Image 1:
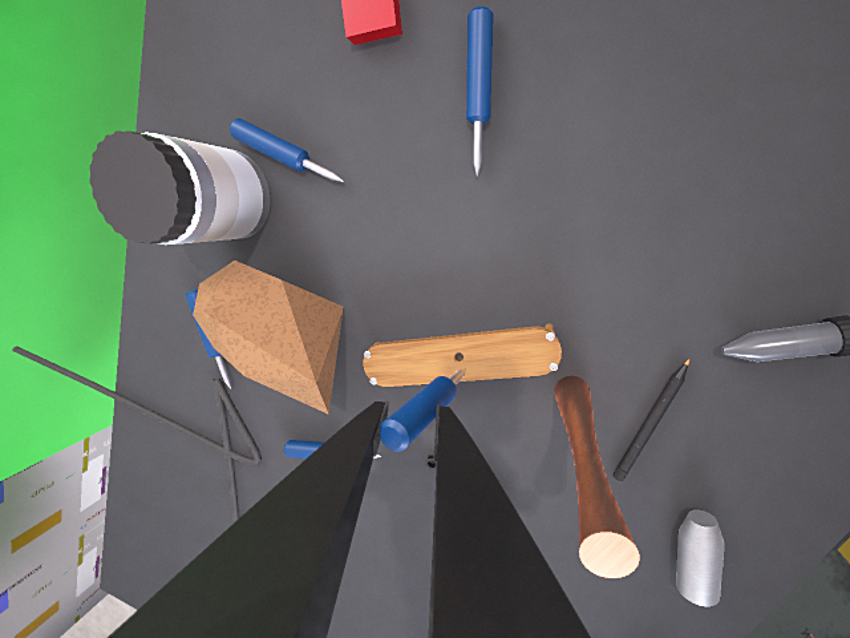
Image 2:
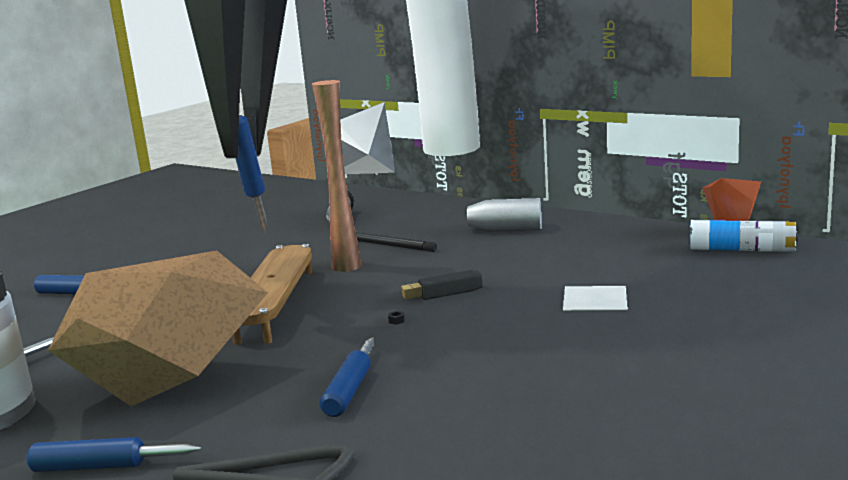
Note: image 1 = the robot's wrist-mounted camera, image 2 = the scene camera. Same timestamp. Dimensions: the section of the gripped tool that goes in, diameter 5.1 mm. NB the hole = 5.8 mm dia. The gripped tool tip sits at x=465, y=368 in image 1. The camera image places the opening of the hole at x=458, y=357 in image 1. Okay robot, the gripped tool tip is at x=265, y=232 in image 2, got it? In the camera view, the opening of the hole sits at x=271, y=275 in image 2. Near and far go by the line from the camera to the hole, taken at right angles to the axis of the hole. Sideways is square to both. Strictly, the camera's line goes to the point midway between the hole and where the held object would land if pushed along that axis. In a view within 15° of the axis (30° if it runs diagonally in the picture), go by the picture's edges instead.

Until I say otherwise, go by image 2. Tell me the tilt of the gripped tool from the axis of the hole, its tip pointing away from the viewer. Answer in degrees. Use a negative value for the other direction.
10

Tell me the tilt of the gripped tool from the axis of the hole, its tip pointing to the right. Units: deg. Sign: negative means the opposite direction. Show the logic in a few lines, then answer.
Tip at x=265, y=232
50 mm back along its center line: x=248, y=165
If it were straight, that would be at x=255, y=159
The difference has a component of 8.2 px to the left
At about 1.56 px/mm, that's 8.2 / 1.56 = 5.3 mm
Its tail end leans asin(5.3 / 50) = 6° that way, so its tip points to the right
Answer: 6

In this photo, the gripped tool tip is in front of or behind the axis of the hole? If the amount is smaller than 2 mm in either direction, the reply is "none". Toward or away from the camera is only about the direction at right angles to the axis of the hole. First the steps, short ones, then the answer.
Image 2: tip at x=265, y=232, hole at x=271, y=275
Image 1: tip at x=465, y=368, hole at x=458, y=357
Let g be the gap along the axis, d the offset away from image 2's camera, and s the offset to the right in image 2
s ≈ 0.5 mm
In image 2 it looks 29.5 mm out along the axis: 0.94 g + 0.33 d = 29.5
In image 1 it looks 4.1 mm out along the axis: 0.38 g - 0.72 d + 0.58 s = 4.1
Solving: g = 28.0 mm, d = 9.5 mm
Answer: Behind

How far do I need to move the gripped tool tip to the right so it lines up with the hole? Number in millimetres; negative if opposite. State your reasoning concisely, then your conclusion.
Tip at x=265, y=232, hole at x=271, y=275
Gap along the axis ≈ 28.0 mm
Pushed straight in, it lands at x=271, y=271
Its miss has a component of 0.7 px to the right
Scale that way ≈ 1.5 px/mm
Offset = 0.7 / 1.5 = 0.5 mm
Answer: -0.5

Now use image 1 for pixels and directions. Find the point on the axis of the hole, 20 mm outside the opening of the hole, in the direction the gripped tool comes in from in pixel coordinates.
x=453, y=368

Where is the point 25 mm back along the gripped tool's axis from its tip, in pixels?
x=448, y=384

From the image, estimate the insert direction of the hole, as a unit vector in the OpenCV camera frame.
[0.23, -0.27, 0.93]

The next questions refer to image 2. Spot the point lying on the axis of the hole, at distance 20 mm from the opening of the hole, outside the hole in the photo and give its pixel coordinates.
x=267, y=247

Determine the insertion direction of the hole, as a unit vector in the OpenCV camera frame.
[0.08, 0.95, 0.31]

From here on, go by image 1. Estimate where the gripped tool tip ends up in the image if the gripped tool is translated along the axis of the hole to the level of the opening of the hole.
x=472, y=352
